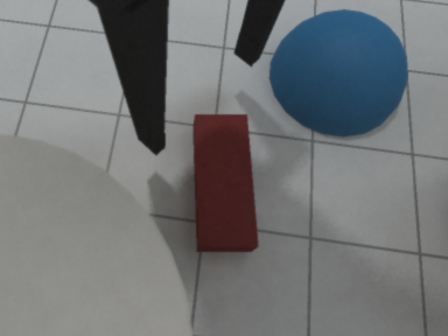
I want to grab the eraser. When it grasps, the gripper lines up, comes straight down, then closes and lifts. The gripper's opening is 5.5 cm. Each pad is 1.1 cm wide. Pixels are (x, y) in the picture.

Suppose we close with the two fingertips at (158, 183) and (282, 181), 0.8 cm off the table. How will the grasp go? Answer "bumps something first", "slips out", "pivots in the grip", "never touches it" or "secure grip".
secure grip
